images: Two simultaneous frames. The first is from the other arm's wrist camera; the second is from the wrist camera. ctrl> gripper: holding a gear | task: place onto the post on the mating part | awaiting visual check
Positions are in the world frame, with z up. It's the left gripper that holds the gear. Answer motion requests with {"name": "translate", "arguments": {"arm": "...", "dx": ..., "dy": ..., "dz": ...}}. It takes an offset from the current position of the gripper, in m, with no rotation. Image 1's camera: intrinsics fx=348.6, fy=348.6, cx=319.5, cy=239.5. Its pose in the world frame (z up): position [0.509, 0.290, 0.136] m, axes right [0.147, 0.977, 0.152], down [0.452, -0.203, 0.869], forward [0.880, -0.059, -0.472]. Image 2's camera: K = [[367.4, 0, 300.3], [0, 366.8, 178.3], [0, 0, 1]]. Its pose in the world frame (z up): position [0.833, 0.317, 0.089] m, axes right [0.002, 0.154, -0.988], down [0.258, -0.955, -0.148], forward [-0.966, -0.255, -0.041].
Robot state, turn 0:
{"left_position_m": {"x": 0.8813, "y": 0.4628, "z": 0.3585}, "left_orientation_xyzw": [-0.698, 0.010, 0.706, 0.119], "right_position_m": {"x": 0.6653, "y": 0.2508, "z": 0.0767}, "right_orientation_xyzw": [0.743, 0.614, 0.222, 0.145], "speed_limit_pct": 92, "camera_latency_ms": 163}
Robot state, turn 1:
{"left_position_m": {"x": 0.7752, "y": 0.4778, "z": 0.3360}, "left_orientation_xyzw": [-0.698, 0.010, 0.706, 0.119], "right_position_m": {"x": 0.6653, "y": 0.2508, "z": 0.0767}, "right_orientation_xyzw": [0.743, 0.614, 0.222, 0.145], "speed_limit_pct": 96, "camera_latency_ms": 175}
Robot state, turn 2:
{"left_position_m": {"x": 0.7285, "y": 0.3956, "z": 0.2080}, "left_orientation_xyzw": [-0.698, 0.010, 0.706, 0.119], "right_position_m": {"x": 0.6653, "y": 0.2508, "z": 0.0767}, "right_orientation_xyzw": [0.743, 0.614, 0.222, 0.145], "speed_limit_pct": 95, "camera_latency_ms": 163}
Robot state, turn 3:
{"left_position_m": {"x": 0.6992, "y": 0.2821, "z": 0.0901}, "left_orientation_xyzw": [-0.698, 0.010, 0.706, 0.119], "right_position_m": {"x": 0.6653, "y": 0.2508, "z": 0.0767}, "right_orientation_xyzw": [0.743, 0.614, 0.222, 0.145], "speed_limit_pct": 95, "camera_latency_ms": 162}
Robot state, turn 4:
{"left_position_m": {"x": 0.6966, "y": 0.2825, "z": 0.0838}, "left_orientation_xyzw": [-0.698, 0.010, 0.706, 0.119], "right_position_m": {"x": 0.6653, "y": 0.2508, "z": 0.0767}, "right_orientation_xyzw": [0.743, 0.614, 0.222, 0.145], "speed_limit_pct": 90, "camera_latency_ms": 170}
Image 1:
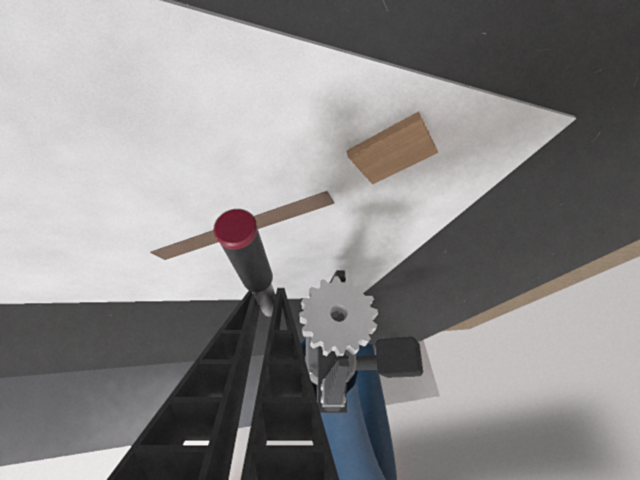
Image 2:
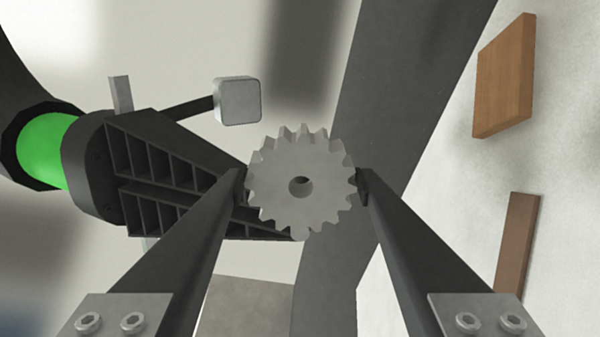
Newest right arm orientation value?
[0.743, 0.614, 0.222, 0.145]
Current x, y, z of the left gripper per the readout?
{"x": 0.6966, "y": 0.2825, "z": 0.0838}
